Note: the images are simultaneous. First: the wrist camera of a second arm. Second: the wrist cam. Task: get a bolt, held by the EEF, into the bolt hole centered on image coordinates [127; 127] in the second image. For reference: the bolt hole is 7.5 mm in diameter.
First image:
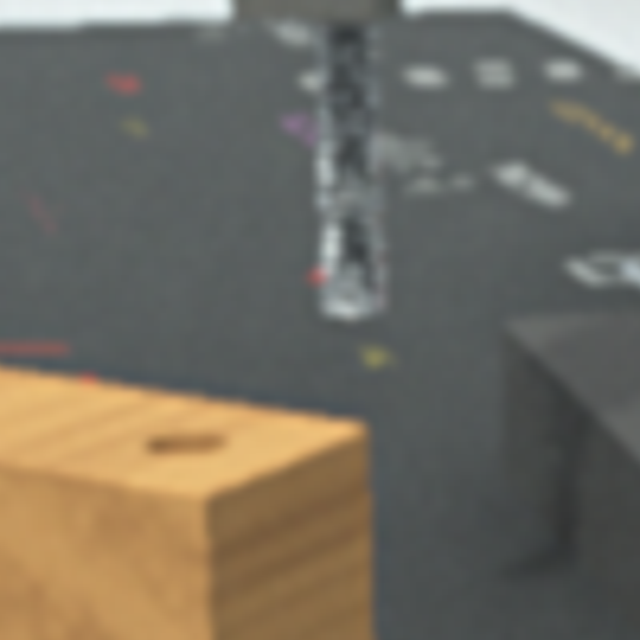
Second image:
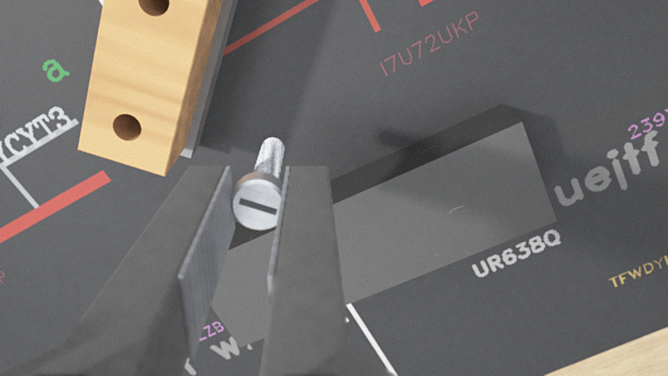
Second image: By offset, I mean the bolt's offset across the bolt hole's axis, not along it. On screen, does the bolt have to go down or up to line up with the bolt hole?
Up
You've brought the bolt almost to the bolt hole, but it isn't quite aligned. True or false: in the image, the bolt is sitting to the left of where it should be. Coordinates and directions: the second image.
False
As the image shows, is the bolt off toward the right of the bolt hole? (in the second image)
Yes
